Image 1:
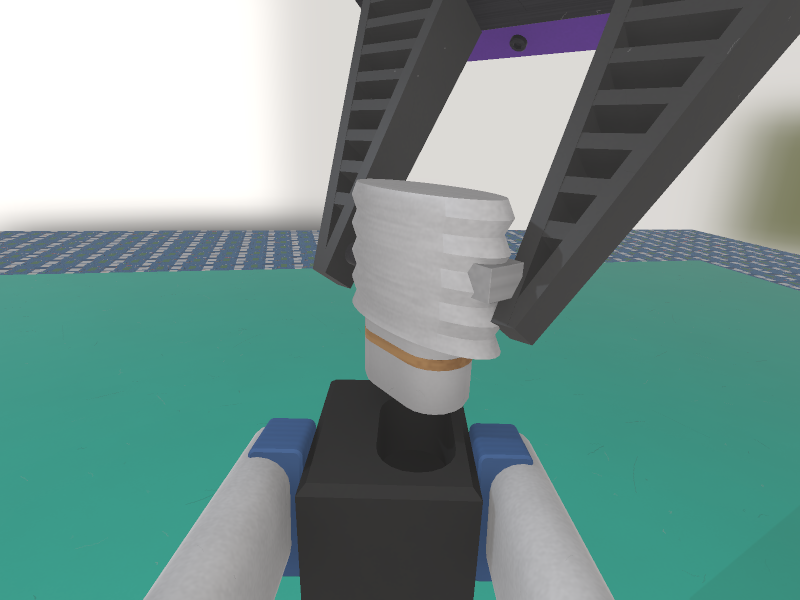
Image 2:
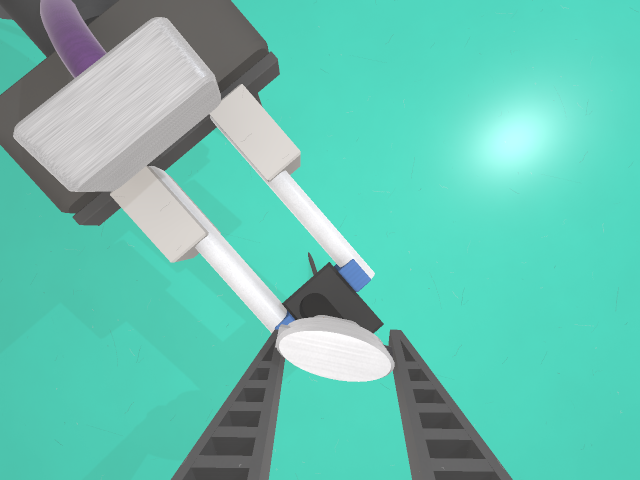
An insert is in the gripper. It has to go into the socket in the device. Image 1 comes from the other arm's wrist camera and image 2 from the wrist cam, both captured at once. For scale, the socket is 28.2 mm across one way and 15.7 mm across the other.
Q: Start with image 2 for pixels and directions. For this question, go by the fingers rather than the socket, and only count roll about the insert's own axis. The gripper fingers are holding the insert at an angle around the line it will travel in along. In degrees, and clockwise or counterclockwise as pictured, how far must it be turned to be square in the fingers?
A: 11 degrees, counterclockwise
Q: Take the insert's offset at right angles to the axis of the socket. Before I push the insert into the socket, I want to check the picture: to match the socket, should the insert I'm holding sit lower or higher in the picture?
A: higher
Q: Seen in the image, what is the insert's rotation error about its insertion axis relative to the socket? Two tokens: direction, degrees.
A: anticlockwise 38
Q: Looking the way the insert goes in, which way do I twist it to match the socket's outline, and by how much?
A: Clockwise, 38°
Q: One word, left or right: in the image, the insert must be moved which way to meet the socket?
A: left
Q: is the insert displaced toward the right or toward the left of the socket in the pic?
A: toward the right
